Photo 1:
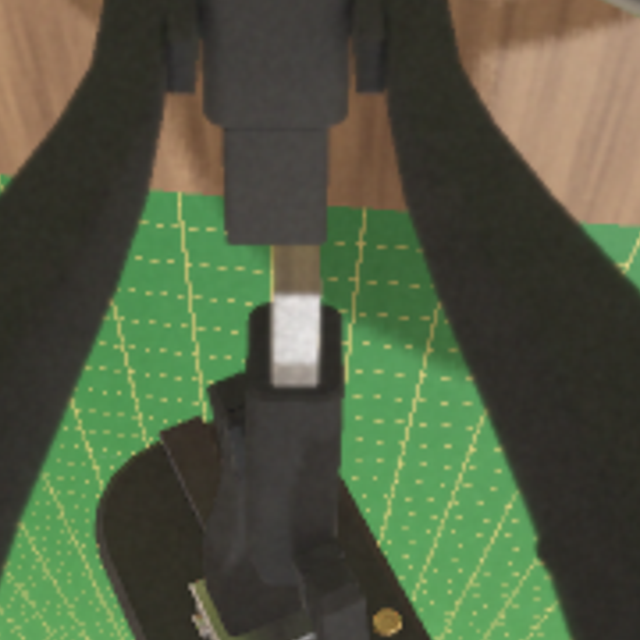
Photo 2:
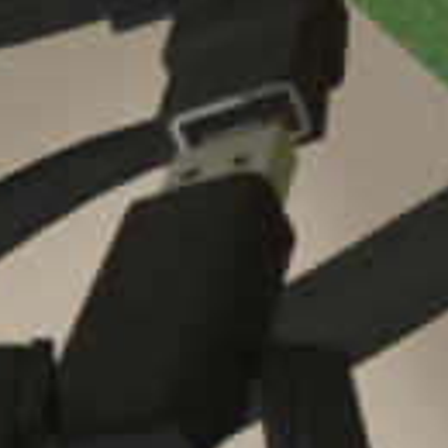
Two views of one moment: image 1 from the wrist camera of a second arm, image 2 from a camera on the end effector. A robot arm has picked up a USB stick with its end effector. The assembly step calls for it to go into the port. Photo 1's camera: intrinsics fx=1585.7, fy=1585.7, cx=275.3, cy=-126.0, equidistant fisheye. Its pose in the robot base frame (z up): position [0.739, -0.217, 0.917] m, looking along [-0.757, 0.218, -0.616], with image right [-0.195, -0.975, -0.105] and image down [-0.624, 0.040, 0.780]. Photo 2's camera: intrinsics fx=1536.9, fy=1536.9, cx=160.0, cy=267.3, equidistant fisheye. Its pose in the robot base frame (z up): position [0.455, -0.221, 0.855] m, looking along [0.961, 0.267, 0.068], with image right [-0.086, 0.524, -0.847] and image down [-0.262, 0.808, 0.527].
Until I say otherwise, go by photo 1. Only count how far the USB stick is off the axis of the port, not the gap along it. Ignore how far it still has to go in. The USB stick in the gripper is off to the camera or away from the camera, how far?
Away from the camera, 1.6 mm.

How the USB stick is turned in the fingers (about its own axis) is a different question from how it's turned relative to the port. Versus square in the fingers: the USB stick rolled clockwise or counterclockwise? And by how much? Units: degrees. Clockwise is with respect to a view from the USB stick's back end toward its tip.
26° counterclockwise

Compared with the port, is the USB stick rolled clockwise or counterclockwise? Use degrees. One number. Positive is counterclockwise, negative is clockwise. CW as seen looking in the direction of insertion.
1

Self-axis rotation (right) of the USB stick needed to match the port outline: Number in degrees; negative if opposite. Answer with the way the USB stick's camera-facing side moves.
1

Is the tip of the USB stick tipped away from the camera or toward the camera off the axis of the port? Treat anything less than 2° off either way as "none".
Away

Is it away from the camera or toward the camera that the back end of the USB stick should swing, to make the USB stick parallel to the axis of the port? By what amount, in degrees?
6° away

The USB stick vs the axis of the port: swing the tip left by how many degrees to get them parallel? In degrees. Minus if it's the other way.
1

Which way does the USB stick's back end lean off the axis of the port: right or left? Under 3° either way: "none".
none
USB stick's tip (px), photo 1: (297, 254)
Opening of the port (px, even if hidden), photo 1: (275, 182)
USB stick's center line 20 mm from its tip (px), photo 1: (293, 403)
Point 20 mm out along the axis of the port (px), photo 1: (275, 330)
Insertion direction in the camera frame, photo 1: [0.00, -0.86, -0.52]
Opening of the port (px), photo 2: (240, 126)
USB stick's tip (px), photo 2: (236, 155)
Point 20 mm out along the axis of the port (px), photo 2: (220, 225)
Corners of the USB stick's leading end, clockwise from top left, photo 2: (173, 152), (282, 121), (300, 159), (192, 189)
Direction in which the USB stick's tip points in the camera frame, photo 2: [0.24, -0.58, 0.78]
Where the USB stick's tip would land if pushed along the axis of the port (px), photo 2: (246, 105)
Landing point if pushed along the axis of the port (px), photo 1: (298, 170)
